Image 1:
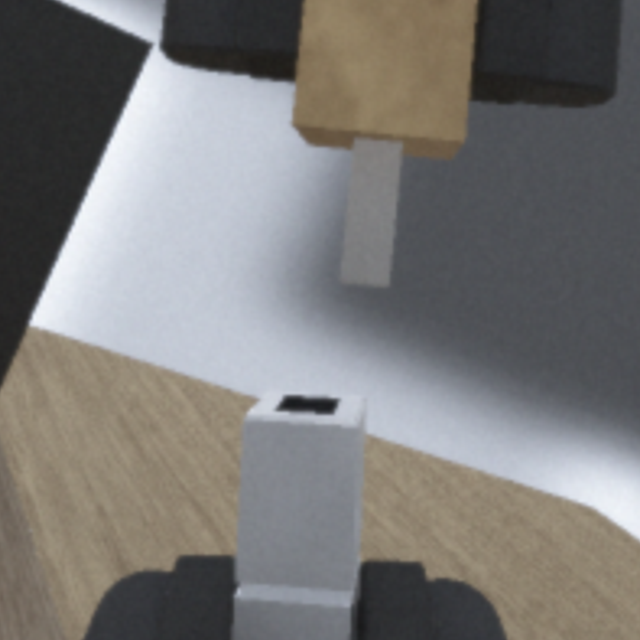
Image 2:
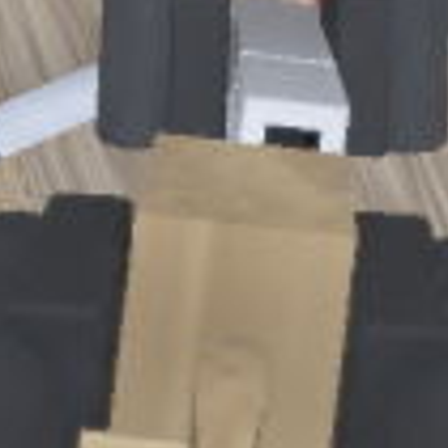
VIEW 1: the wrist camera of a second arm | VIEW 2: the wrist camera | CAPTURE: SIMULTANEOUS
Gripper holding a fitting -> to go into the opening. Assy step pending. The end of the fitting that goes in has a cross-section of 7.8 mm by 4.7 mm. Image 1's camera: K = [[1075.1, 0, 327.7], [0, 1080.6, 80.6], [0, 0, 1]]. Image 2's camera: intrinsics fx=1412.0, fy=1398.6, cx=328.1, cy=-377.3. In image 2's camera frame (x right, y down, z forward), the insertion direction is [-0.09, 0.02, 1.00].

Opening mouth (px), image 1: (308, 404)
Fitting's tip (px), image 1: (365, 284)
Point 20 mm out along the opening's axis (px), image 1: (317, 198)
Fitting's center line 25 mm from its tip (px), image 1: (389, 33)
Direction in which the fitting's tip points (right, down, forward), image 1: [-0.10, 0.98, -0.14]
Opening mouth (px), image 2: (287, 170)
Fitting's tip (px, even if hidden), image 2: (241, 202)
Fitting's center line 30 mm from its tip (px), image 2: (227, 381)
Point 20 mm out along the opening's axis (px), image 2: (301, 255)
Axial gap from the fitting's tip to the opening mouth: 11.9 mm
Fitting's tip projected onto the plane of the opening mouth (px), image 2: (237, 155)
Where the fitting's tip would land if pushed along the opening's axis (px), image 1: (360, 409)
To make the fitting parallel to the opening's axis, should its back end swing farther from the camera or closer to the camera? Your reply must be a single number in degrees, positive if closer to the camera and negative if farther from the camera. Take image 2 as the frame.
1
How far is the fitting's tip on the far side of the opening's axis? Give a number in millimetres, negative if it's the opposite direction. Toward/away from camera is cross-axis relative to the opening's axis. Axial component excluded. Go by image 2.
-2.2
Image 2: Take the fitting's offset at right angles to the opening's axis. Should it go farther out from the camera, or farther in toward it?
Farther out from the camera, 2.2 mm.
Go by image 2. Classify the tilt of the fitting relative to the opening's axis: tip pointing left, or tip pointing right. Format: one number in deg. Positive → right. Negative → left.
4
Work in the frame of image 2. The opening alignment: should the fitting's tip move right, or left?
Right
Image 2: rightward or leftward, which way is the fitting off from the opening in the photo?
leftward
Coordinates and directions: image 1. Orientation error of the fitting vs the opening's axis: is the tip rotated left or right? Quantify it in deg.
Left, 3°
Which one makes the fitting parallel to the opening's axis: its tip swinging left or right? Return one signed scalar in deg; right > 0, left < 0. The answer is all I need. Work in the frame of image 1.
3
